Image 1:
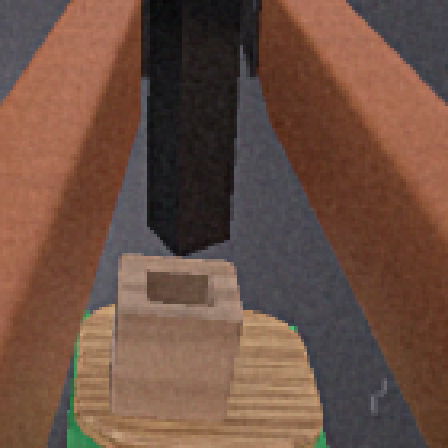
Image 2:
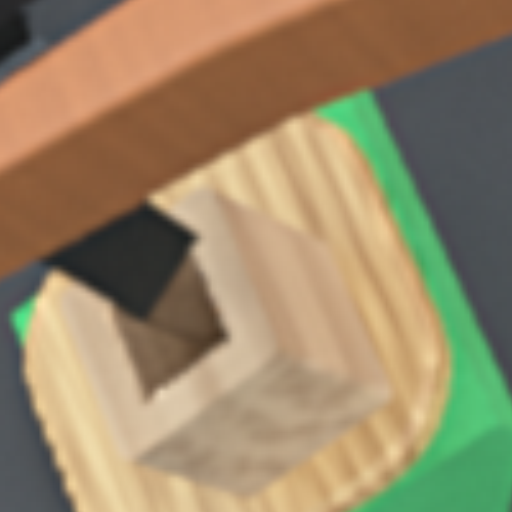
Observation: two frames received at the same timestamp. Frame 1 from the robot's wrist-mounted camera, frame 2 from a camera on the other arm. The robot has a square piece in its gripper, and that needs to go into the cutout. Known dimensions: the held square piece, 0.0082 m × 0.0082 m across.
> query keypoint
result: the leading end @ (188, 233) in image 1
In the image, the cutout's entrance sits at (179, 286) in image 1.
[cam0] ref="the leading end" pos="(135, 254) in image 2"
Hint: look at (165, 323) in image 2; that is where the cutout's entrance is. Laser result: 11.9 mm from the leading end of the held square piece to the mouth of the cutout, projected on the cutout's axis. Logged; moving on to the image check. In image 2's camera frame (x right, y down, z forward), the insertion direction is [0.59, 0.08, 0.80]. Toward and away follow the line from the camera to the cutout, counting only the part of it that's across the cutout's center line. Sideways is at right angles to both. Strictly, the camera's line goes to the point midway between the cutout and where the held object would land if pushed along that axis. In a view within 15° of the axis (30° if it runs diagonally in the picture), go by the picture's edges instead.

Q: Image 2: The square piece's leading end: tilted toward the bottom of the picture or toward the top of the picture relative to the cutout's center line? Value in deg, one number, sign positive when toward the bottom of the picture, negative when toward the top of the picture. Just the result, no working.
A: +4
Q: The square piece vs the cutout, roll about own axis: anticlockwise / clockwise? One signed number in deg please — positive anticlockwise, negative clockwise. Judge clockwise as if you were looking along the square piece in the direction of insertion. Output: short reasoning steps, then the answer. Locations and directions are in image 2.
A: Across its leading end, its midline runs from (107, 298) to (163, 210)
Matched to the cutout, that would run from (93, 281) to (178, 227)
So it's rolled about 28° anticlockwise
Answer: +28
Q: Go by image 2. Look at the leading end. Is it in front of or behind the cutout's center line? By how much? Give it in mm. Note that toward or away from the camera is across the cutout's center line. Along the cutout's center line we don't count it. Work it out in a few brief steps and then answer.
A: Image 2: leading end at (135, 254), cutout at (165, 323)
Image 1: leading end at (188, 233), cutout at (179, 286)
Let g be the gap along the axis, d the offset away from image 2's camera, and s the offset downward in image 2
s ≈ -4.2 mm
In image 2 it looks 4.3 mm out along the axis: 0.62 g + 0.78 d + 0.01 s = 4.3
In image 1 it looks 7.4 mm out along the axis: 0.87 g + 0.35 d + 0.36 s = 7.4
Solving: g = 11.8 mm, d = -3.8 mm
Answer: in front, 3.8 mm
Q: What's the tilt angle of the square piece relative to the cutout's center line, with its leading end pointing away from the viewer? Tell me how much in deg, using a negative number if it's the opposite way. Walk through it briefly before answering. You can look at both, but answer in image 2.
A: If it were straight, the square piece would be seen about 39° from end-on
It's seen about 29° from end-on
Its back end leans 39 - 29 = 10° toward the viewer, so its leading end points away from the viewer
Answer: +10
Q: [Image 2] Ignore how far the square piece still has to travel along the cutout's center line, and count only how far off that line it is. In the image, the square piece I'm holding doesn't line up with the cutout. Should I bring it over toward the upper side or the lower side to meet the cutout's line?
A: lower
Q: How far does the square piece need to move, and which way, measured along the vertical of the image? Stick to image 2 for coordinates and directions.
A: 4.2 mm toward the bottom
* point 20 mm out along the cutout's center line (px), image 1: (196, 163)
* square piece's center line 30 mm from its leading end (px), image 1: (194, 36)
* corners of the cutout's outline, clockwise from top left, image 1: (147, 268), (209, 273), (213, 305), (148, 300)
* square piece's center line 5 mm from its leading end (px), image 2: (109, 238)
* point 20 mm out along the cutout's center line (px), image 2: (19, 265)
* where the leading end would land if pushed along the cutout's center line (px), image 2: (218, 290)
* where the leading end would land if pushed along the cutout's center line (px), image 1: (178, 306)
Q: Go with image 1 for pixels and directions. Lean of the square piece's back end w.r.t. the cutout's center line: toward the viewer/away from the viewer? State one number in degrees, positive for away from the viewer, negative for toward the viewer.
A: -11
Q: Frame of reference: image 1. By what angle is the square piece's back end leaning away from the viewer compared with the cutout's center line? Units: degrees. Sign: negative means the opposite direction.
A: -11
